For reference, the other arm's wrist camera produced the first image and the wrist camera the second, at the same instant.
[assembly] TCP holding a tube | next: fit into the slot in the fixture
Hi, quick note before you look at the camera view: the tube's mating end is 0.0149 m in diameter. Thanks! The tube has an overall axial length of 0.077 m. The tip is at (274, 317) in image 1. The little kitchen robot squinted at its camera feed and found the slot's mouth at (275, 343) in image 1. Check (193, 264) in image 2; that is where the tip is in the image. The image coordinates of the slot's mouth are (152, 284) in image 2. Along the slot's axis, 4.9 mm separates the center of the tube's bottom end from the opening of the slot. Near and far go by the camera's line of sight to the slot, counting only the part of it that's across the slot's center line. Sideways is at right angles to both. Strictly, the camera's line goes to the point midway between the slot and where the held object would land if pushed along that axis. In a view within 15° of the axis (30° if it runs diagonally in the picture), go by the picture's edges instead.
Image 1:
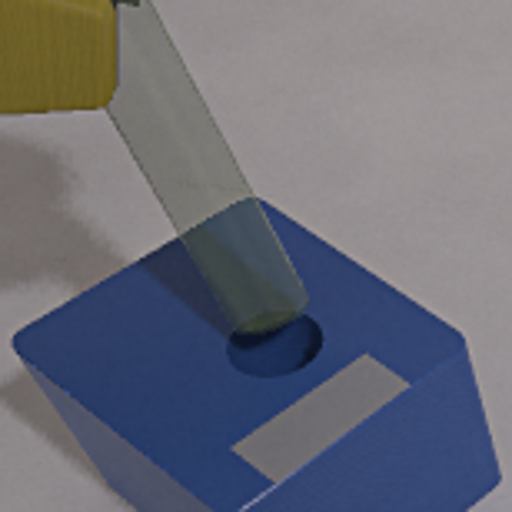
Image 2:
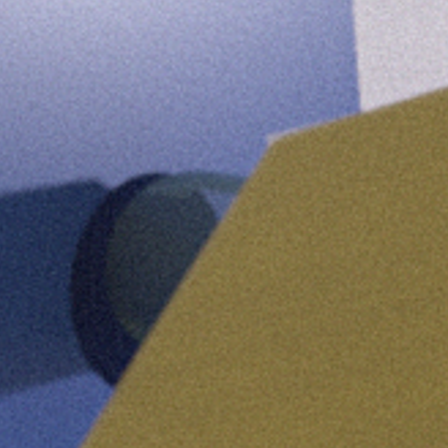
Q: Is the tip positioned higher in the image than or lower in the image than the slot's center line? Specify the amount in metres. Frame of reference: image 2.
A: Higher, 0.0019 m

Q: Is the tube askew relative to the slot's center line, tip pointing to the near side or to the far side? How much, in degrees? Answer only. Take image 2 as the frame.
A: Far side, 25.5°

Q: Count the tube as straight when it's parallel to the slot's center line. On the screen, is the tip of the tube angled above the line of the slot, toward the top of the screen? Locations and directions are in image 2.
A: Yes

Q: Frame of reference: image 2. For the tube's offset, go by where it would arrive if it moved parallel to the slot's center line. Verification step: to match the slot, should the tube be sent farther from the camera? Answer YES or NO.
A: YES

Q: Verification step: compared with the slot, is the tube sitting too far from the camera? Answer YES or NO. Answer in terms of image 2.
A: NO

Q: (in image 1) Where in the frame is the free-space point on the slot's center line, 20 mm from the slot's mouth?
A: (238, 260)

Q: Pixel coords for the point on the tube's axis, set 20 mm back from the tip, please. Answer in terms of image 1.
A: (217, 215)

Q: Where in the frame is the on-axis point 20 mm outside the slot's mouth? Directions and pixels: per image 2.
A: (350, 306)

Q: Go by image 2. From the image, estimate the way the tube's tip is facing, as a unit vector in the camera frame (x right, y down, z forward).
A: [-0.51, -0.07, 0.86]

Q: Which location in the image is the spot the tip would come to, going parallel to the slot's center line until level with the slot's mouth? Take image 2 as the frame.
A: (147, 259)

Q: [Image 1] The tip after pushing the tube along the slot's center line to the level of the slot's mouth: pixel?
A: (282, 336)

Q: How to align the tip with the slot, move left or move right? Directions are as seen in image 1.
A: Left
